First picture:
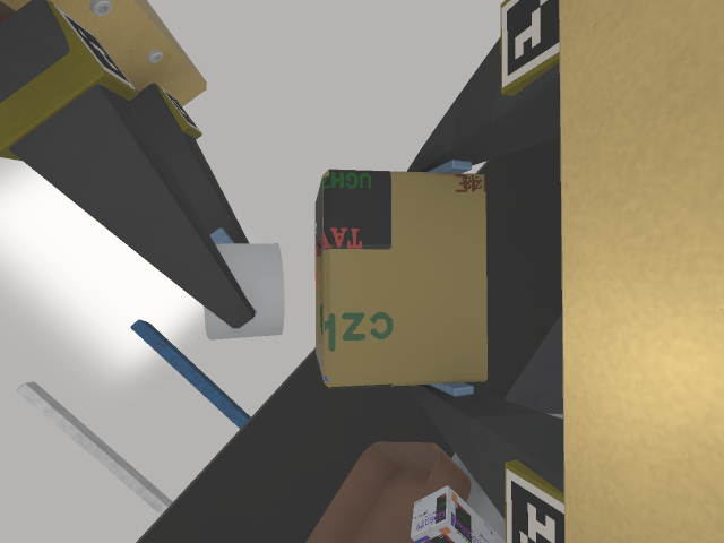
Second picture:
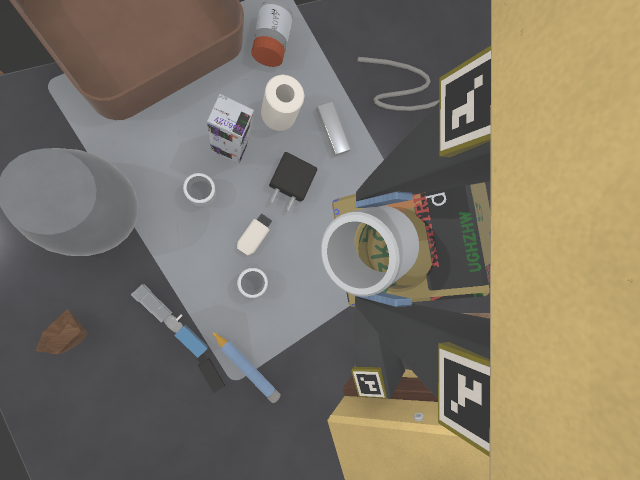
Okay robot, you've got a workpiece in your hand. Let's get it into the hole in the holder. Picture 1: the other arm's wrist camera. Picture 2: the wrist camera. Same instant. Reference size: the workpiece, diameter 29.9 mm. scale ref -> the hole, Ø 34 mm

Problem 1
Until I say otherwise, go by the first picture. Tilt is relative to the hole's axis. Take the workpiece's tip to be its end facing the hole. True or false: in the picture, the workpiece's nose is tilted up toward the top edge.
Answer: True
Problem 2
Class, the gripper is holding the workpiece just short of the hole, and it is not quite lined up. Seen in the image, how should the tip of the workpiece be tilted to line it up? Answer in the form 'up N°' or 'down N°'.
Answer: down 2°
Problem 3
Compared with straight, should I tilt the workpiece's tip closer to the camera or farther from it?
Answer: Closer to the camera.
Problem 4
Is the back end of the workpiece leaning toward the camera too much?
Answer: Yes
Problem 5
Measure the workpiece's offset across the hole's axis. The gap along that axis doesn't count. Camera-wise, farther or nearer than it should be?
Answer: Farther
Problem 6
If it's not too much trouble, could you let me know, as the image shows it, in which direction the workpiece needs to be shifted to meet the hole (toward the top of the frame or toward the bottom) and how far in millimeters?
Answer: Toward the bottom of the frame, 0.7 mm
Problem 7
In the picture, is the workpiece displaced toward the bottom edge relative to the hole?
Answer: No
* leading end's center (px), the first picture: (278, 289)
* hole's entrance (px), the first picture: (319, 290)
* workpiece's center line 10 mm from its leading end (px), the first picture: (247, 290)
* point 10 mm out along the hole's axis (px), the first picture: (288, 291)
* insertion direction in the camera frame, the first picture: [0.99, -0.01, 0.15]
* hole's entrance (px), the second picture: (393, 249)
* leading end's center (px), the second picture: (381, 243)
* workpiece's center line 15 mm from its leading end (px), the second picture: (365, 251)
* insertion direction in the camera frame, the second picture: [0.53, -0.05, 0.85]
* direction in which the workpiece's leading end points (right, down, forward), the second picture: [0.52, -0.19, 0.83]
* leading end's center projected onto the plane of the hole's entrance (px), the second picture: (393, 241)
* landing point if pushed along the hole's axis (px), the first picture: (318, 288)
